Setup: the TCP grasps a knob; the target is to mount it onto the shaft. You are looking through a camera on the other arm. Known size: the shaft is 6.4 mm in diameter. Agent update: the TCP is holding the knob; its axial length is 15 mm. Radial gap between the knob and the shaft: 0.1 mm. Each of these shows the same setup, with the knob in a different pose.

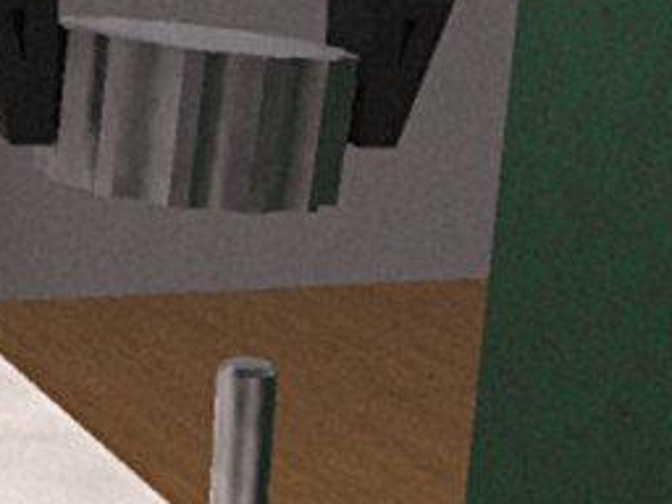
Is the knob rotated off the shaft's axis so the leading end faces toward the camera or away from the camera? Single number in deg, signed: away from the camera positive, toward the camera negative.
0

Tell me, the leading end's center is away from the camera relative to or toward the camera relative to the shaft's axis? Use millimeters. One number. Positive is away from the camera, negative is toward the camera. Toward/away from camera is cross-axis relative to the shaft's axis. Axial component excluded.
-1.7

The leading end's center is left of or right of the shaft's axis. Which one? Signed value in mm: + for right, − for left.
-7.6
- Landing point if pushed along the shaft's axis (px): [176, 363]
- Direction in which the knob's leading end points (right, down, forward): [-0.11, 0.94, 0.32]
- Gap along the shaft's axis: 19.2 mm

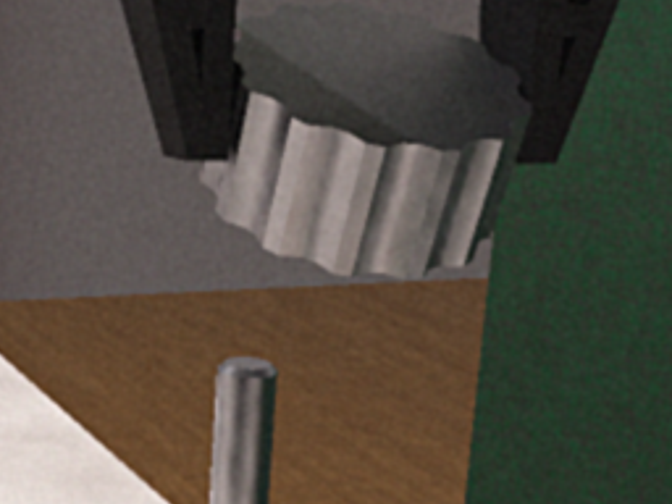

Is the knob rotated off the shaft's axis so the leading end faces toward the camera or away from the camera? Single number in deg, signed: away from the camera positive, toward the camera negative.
20

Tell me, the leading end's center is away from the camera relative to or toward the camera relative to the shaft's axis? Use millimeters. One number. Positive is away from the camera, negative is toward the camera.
5.6

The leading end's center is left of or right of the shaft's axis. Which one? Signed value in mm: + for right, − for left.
9.2
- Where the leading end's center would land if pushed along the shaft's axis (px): [334, 355]
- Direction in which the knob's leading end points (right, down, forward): [-0.14, 0.76, 0.64]
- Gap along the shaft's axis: 17.4 mm

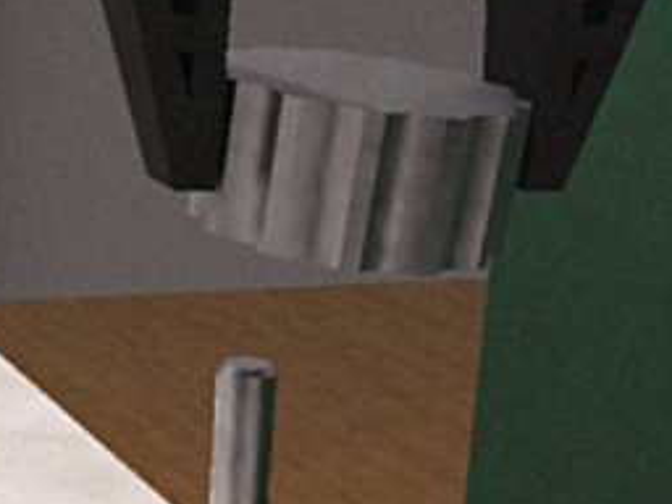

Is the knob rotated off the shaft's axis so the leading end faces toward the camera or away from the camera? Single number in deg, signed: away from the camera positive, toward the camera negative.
4

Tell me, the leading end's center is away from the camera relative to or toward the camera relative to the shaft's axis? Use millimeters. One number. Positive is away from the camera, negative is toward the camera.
-7.1

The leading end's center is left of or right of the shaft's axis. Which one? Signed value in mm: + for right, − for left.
8.7
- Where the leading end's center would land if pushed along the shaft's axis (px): [330, 386]
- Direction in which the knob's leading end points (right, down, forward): [-0.12, 0.91, 0.39]
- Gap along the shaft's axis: 16.5 mm

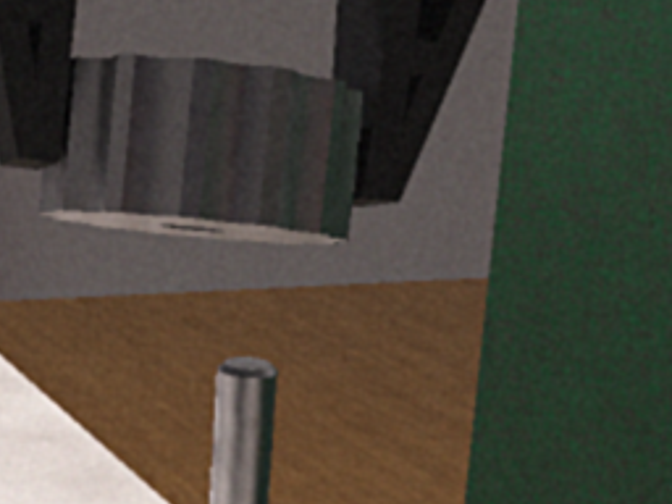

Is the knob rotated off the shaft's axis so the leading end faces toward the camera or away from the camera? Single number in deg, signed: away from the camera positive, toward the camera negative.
-14

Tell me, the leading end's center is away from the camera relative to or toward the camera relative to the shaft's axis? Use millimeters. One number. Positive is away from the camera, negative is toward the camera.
-5.0

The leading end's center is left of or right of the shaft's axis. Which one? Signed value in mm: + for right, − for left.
-6.5
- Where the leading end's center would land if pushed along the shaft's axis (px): [185, 372]
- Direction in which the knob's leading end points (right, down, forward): [-0.09, 0.99, 0.09]
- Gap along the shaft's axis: 15.1 mm

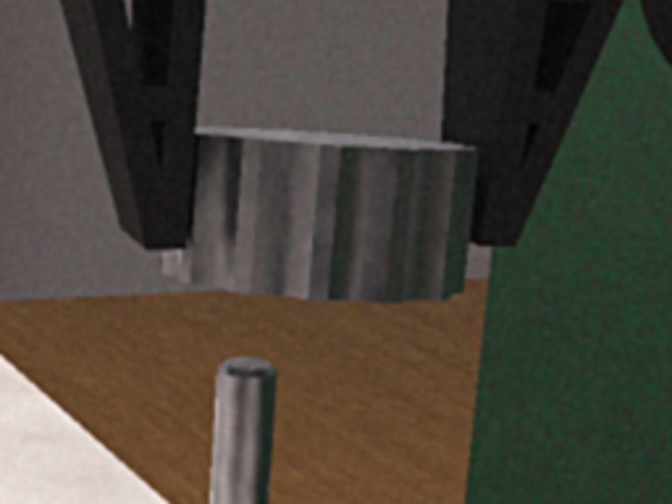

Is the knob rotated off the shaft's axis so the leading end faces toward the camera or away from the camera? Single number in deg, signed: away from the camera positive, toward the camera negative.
-5

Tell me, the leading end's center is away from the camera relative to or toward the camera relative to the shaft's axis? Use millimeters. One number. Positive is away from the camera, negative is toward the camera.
-1.3

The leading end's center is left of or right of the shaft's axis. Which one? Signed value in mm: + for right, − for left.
6.0
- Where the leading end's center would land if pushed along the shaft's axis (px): [304, 370]
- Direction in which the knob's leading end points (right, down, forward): [-0.06, 0.97, 0.23]
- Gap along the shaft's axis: 9.6 mm

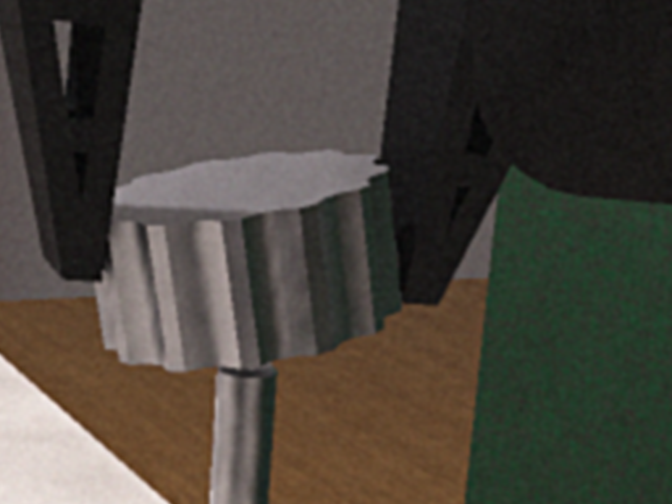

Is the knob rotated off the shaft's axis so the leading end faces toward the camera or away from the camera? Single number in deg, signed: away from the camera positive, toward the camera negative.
3

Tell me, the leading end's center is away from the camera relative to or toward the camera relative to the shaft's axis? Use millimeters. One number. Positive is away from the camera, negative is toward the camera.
-1.3

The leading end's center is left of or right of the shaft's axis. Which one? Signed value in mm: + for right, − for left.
0.1
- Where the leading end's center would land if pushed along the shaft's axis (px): [249, 366]
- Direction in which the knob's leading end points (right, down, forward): [0.15, 0.93, 0.35]
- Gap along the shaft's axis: 4.8 mm
